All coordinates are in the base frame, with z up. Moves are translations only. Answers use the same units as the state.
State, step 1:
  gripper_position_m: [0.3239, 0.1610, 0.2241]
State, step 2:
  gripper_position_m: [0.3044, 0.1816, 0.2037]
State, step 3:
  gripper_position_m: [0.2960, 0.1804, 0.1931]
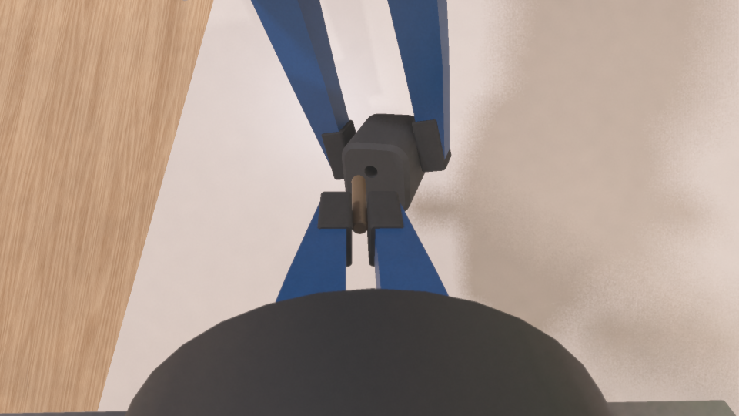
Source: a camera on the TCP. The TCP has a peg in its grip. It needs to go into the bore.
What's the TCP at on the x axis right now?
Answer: 0.2960

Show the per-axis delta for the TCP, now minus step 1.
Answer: [-0.0279, 0.0194, -0.0310]
